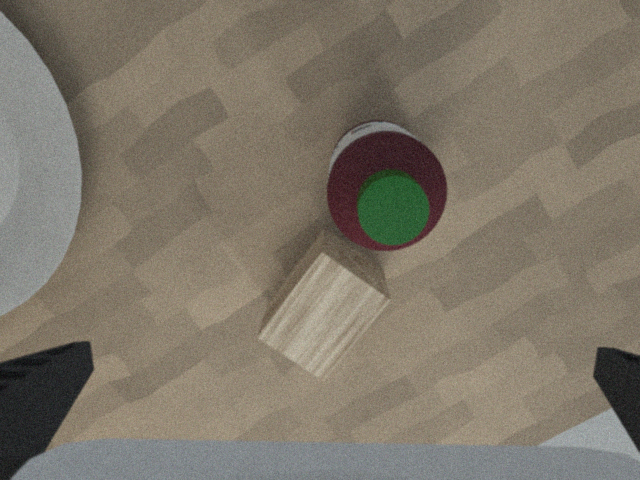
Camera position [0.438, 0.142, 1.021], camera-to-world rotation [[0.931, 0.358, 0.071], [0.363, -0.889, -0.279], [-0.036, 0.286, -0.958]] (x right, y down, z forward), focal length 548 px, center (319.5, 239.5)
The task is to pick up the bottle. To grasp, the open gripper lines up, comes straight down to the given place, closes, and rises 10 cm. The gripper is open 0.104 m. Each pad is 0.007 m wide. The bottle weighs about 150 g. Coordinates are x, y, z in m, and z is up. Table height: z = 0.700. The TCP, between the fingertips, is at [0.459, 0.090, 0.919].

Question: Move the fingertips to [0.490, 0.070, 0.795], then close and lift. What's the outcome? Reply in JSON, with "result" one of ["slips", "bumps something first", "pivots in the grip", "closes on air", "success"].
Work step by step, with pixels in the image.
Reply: Open fingertips: [271, 280] and [509, 282]
Their height above the table: 0.095 m
Way in: clear.
Between the pads: nothing. They close 0.018 m to the side of it.
Answer: {"result": "closes on air"}

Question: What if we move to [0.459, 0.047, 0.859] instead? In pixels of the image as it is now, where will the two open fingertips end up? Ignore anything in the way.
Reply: [137, 375] and [447, 379]

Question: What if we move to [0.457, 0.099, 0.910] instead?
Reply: [110, 300] and [586, 304]

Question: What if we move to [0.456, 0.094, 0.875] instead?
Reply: [153, 265] and [523, 268]

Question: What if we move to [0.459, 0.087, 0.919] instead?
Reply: [88, 367] and [587, 374]
